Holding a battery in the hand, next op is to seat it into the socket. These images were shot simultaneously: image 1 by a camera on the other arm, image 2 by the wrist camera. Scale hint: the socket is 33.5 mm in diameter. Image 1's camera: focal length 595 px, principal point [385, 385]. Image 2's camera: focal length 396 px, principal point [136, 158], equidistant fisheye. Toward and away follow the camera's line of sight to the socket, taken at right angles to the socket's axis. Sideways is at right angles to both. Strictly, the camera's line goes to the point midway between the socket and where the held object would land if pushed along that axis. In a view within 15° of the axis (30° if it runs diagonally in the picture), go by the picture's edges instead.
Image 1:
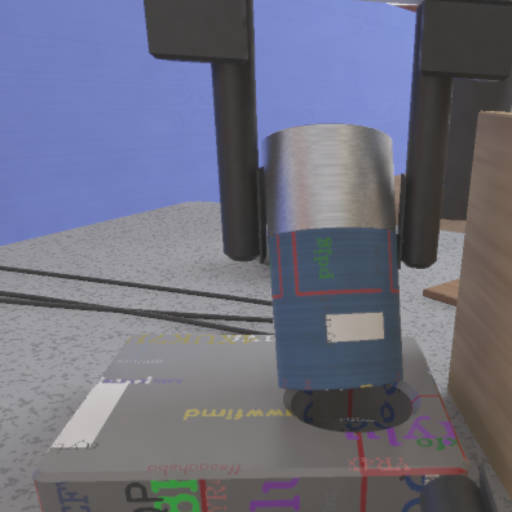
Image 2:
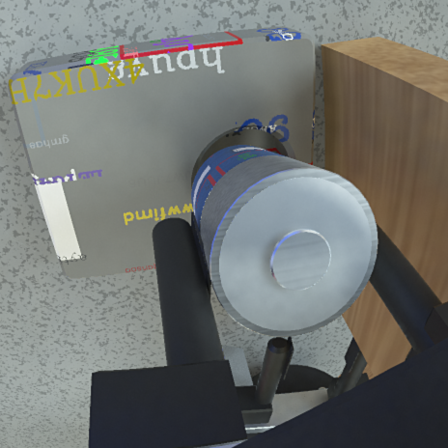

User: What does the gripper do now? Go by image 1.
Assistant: Swing the battery's back end 5.0 degrees right and 20.3 degrees closer to the camera, pivoting on its tip. Move the battery 3.1 mm right and 3.1 mm farther from the camera. Then guide it straight in.

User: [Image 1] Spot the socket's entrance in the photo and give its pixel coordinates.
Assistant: [352, 397]

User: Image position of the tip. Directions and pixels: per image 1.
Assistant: [341, 383]

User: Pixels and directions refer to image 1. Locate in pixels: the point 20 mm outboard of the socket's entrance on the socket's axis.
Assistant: [354, 328]

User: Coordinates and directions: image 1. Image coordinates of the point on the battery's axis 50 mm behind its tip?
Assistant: [329, 188]

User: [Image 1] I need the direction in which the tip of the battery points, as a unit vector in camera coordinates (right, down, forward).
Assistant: [0.05, 0.99, 0.11]

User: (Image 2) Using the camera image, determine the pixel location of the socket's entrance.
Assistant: [245, 177]

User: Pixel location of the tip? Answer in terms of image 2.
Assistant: [241, 195]

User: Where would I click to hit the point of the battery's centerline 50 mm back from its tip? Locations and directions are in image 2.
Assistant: [283, 241]

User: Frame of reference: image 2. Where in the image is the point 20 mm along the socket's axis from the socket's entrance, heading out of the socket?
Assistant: [264, 209]

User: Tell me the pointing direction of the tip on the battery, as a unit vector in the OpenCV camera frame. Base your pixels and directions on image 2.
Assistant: [0.08, -0.10, 0.99]

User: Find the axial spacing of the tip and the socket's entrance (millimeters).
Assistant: 5.8 mm

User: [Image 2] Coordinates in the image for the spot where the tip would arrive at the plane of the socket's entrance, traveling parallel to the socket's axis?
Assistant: [236, 186]

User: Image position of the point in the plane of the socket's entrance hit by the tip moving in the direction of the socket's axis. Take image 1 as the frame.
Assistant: [340, 402]

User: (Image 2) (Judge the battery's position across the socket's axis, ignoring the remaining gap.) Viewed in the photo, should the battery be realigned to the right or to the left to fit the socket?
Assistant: Right
